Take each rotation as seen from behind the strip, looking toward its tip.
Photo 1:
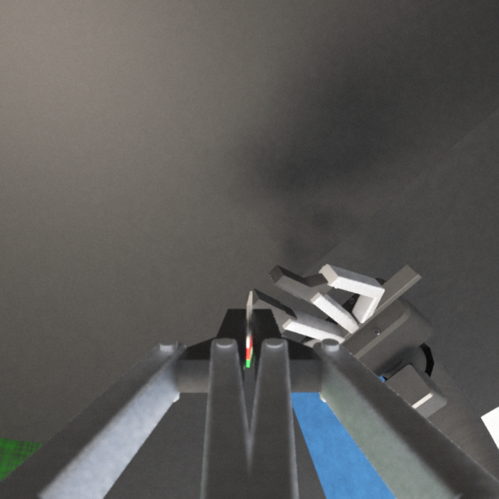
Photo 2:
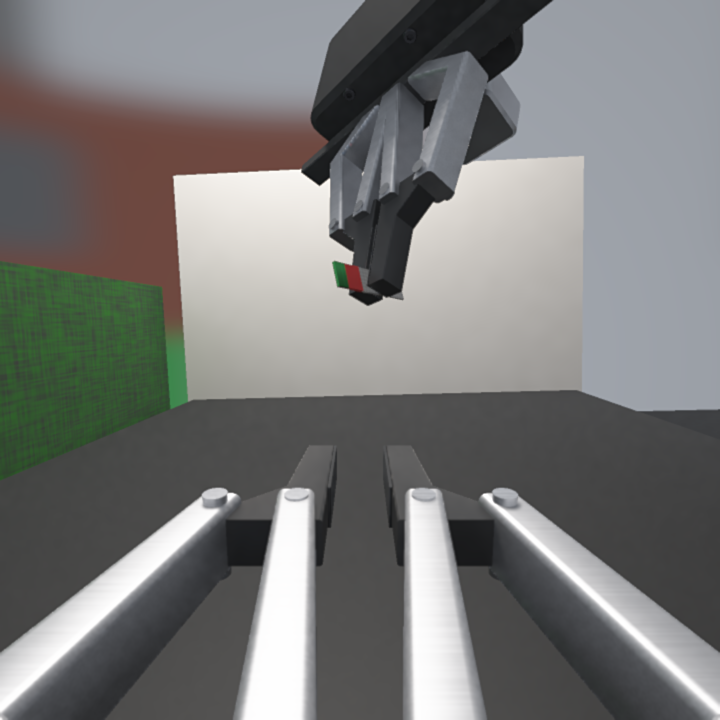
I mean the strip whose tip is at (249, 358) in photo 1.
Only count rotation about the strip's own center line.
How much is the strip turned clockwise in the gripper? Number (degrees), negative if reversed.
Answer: 8
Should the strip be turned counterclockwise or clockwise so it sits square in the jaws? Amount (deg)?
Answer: 8° counterclockwise
